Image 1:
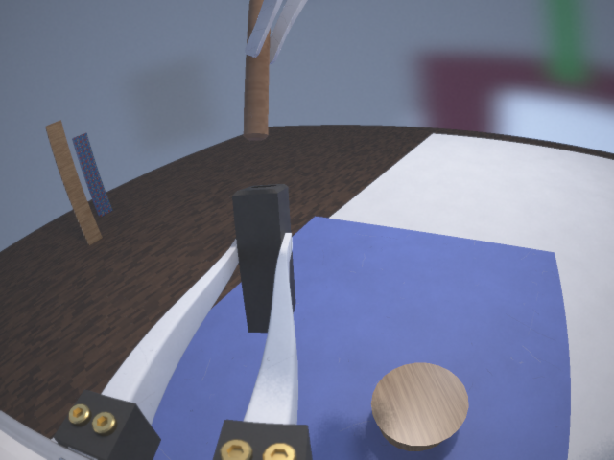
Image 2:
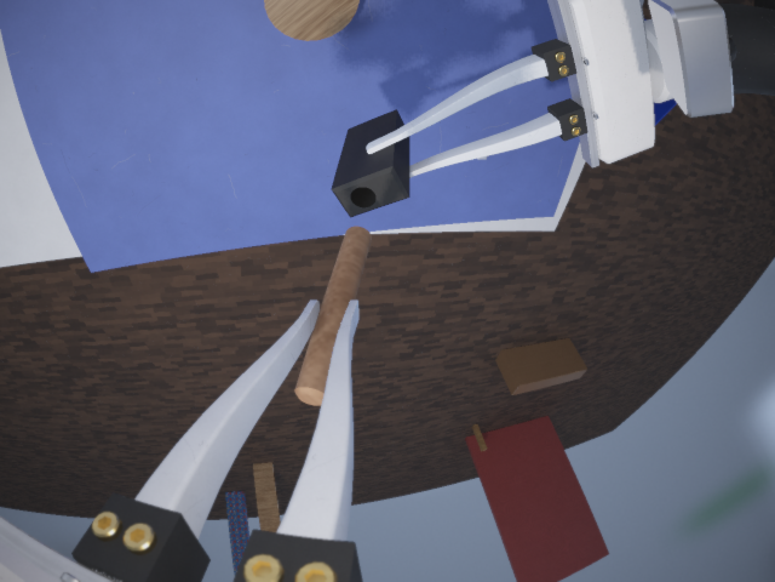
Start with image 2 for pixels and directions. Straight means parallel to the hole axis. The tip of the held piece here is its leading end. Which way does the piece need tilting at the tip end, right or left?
Left
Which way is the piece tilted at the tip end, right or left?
Right
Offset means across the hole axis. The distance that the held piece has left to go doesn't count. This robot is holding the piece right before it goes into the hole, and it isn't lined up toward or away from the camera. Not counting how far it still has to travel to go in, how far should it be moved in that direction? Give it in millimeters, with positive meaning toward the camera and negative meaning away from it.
+3.1 mm
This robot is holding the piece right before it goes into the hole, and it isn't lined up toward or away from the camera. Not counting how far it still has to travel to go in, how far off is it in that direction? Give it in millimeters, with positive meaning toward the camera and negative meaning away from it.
-3.1 mm
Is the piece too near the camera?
No
